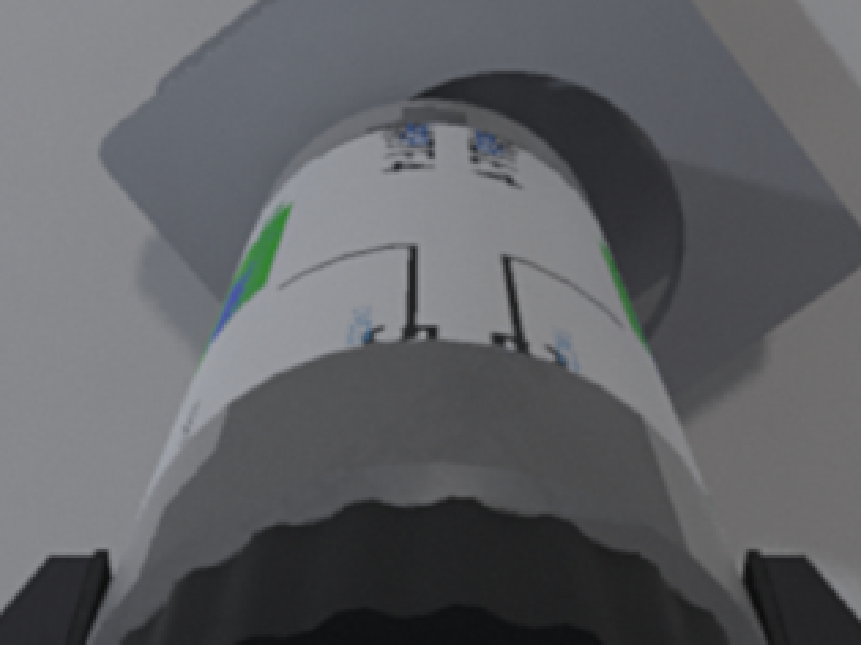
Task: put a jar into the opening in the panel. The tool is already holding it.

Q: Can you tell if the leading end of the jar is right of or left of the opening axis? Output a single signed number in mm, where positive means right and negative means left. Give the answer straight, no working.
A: -14

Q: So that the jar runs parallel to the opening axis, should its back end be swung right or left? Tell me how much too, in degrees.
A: left, 0.1°

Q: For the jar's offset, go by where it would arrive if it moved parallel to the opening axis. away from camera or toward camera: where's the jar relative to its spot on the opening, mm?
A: away from camera, 2 mm

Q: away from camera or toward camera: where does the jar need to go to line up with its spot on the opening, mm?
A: toward camera, 2 mm
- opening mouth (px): [506, 244]
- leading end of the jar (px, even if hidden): [427, 265]
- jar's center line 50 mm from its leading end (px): [427, 410]
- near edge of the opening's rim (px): [493, 71]
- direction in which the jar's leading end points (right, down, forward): [0.00, -0.18, 0.98]
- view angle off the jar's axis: 22.0°
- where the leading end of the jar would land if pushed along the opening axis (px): [427, 264]
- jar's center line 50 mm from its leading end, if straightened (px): [426, 410]
